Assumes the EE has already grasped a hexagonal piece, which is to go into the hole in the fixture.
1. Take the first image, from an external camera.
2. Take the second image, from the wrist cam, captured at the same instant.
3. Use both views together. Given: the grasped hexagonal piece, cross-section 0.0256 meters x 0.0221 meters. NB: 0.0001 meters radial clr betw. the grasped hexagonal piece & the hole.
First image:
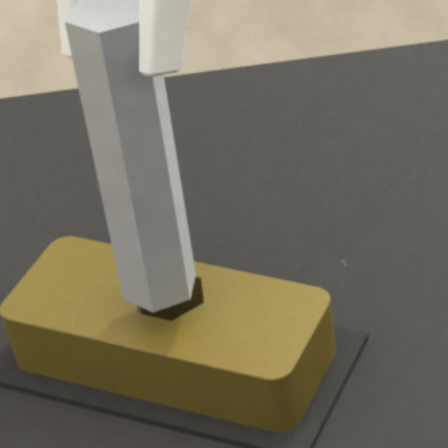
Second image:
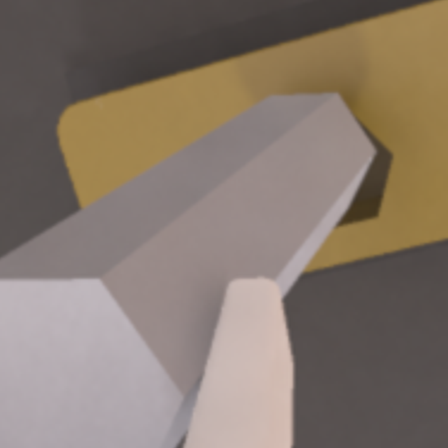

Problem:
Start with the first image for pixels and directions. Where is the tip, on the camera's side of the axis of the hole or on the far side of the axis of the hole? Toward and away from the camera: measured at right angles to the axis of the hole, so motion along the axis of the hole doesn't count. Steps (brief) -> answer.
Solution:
The first image: tip at (159,286), hole at (169,295)
The second image: tip at (308,152), hole at (331,170)
Let g be the gap along the axis, d the offset away from the first image's camera, and s the offset to the right in the first image
s ≈ -2.6 mm
In the first image it looks 3.4 mm out along the axis: 0.75 g + 0.66 d = 3.4
In the second image it looks -5.3 mm across the axis (down is positive): 0.99 d + 0.15 s = -5.3
Solving: g = 8.9 mm, d = -5.0 mm
Answer: Camera's side
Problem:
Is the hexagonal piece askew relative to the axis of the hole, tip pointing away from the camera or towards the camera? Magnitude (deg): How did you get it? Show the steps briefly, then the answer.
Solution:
Tip at (159,286)
50 mm back along its center line: (136,162)
If it were straight, that would be at (133,166)
The difference has a component of 3.3 px away from the camera
At about 1.91 px/mm, that's 3.3 / 1.91 = 1.7 mm
Its back end leans asin(1.7 / 50) = 2° that way, so its tip points towards the camera
Answer: Towards, 2°
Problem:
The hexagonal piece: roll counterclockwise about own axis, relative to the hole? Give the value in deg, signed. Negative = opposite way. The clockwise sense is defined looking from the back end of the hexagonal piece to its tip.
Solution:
-12
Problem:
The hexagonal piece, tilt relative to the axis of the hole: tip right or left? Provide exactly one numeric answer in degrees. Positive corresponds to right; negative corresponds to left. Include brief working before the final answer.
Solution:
Tip at (159,286)
50 mm back along its center line: (136,162)
If it were straight, that would be at (133,166)
The difference has a component of 4.0 px right
At about 3.31 px/mm, that's 4.0 / 3.31 = 1.2 mm
Its back end leans asin(1.2 / 50) = 1° that way, so its tip points left
Answer: -1
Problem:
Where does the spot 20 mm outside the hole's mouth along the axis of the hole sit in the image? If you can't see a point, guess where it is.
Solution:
(160,250)
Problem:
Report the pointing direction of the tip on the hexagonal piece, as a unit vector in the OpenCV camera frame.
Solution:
[0.04, 0.77, 0.64]
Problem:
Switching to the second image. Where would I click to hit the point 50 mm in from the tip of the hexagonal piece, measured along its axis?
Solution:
(226,229)
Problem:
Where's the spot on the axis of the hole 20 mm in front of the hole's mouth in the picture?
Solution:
(306,192)
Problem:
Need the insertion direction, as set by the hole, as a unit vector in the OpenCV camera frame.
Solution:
[0.15, -0.19, 0.97]
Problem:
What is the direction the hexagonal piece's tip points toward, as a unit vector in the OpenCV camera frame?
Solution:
[0.14, -0.23, 0.96]
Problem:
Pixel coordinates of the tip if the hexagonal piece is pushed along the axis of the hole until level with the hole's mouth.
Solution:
(319,144)
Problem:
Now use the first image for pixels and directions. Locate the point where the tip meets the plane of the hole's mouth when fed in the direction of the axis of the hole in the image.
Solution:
(164,306)
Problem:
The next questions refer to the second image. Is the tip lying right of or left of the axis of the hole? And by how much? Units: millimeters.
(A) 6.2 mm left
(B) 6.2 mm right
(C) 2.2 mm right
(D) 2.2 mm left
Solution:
D
